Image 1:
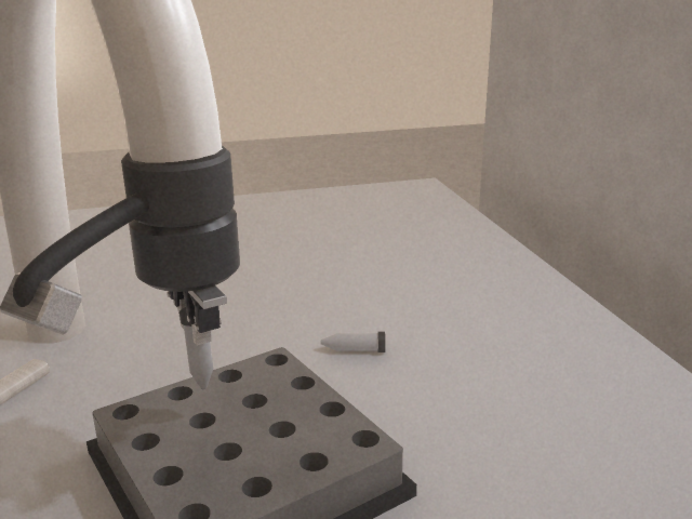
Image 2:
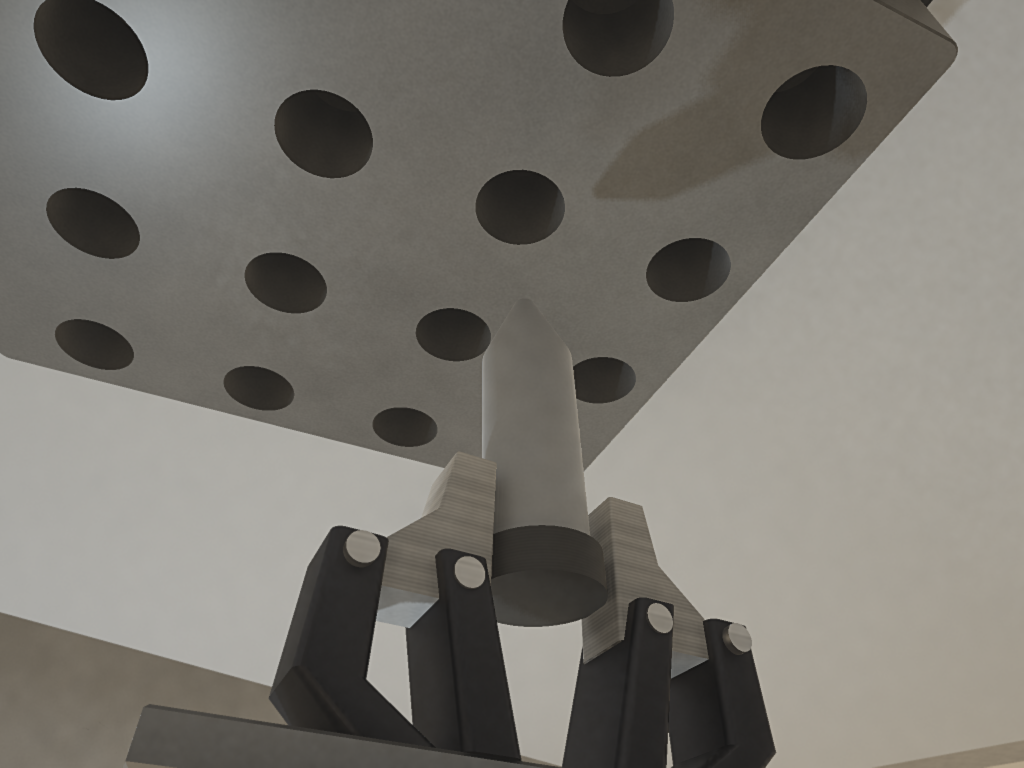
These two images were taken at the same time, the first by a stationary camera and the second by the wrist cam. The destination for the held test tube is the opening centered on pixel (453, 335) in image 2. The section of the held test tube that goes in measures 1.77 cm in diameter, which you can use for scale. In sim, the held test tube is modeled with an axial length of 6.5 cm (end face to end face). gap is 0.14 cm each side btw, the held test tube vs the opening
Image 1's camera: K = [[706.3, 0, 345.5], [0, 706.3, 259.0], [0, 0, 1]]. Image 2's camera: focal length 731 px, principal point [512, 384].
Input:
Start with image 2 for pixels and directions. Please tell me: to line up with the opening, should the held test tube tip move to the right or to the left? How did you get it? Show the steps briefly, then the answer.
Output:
Tip at [524, 306], opening at [453, 335]
Gap along the axis ≈ 25.6 mm
Pushed straight in, it lands at [525, 231]
Its miss has a component of 64.7 px to the right
Scale that way ≈ 3.96 px/mm
Offset = 64.7 / 3.96 = 16.3 mm
Final answer: Left
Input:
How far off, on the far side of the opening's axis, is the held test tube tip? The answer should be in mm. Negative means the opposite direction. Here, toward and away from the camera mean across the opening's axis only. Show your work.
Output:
Image 2: tip at [524, 306], opening at [453, 335]
Image 1: tip at [203, 388], opening at [254, 401]
Let g be the gap along the axis, d the offset away from image 2's camera, and s the offset to the right in image 2
s ≈ 16.3 mm
In image 2 it looks -7.8 mm out along the axis: 0.72 g + 0.7 d - 0.04 s = -7.8
In image 1 it looks -37.6 mm across the axis (right is positive): 0.72 d - 0.69 s = -37.6
Solving: g = 25.7 mm, d = -36.6 mm
Final answer: -36.6
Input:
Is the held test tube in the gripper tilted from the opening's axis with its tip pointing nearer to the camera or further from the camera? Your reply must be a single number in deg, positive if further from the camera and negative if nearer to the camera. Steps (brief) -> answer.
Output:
Tip at [524, 306]
50 mm back along its center line: [534, 514]
If it were straight, that would be at [521, 512]
The difference has a component of 2.2 px further from the camera
At about 3.15 px/mm, that's 2.2 / 3.15 = 0.7 mm
Its rear end leans asin(0.7 / 50) = 1° that way, so its tip points nearer to the camera
Final answer: -1
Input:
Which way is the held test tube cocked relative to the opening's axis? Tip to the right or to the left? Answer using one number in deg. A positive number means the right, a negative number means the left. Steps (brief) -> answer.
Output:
Tip at [524, 306]
50 mm back along its center line: [534, 514]
If it were straight, that would be at [521, 512]
The difference has a component of 13.4 px to the right
At about 5.97 px/mm, that's 13.4 / 5.97 = 2.2 mm
Its rear end leans asin(2.2 / 50) = 3° that way, so its tip points to the left
Final answer: -3
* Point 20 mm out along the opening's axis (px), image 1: [253, 379]
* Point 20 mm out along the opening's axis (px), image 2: [447, 392]
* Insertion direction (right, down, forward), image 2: [0.02, -0.76, 0.65]
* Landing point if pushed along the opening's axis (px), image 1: [206, 415]
